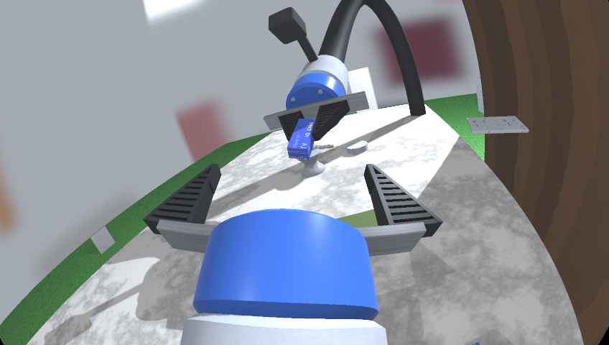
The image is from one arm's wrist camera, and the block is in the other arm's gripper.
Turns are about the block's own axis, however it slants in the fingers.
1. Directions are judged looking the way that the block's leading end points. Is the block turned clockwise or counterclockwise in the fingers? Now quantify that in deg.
counterclockwise, 18°
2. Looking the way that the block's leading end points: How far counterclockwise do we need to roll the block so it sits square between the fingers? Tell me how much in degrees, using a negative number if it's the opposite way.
-18
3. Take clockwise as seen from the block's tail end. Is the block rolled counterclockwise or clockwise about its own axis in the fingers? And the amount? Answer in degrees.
counterclockwise, 18°
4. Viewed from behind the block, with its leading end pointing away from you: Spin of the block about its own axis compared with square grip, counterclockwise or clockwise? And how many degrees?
counterclockwise, 18°
